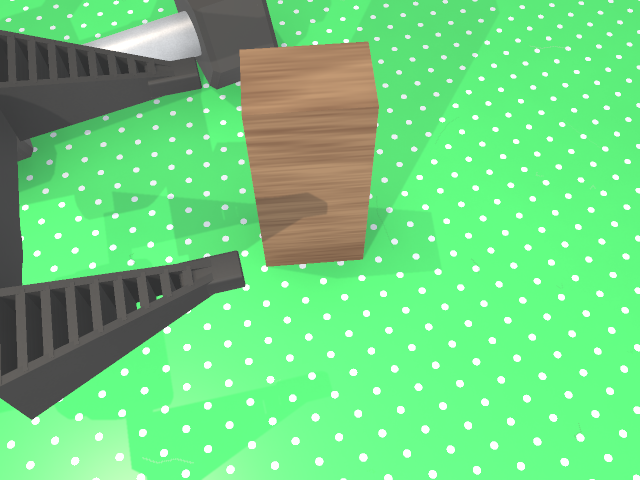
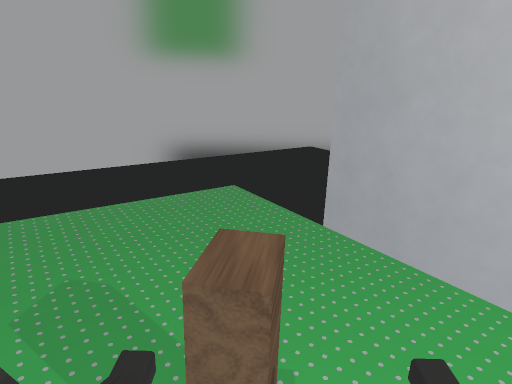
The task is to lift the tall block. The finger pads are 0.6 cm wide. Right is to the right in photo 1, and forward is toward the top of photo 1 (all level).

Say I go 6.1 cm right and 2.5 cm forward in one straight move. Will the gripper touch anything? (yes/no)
no
